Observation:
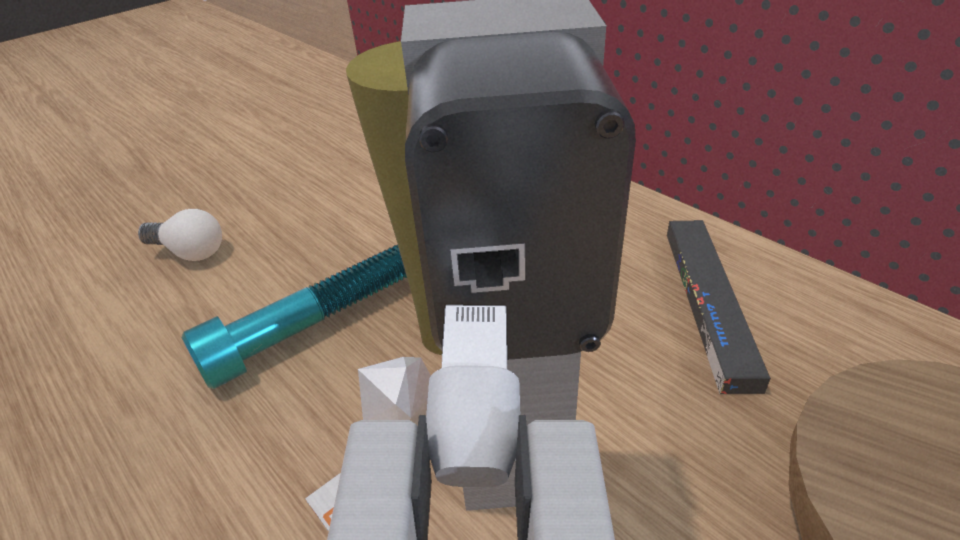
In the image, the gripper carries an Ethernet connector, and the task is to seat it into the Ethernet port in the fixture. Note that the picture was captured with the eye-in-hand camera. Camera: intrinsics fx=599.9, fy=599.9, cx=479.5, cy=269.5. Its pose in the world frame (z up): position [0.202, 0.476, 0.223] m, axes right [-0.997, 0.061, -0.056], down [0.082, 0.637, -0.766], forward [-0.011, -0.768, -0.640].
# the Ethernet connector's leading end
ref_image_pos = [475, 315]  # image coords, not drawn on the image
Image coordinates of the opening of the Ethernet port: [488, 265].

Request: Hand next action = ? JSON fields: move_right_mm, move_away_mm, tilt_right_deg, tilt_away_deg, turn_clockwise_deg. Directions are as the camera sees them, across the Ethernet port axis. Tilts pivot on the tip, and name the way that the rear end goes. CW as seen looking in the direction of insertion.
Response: {"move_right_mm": 3.5, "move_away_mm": -8.0, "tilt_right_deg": 5, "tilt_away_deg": -9, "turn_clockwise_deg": -3}
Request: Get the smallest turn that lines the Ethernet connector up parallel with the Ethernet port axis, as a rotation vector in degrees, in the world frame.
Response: [9, 0, 5]
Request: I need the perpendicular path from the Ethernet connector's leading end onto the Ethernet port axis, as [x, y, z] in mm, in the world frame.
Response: [-3.3, 0.0, 8.1]
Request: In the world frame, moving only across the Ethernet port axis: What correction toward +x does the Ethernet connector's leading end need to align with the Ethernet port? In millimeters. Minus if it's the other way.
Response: -3.3
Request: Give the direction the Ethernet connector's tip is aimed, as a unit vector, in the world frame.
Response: [-0.08, -0.98, 0.16]
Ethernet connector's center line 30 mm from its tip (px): [472, 460]
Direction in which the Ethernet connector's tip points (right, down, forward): [0.02, -0.76, 0.65]
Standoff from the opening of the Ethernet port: 5.5 mm
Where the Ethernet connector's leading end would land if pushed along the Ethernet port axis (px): [474, 296]
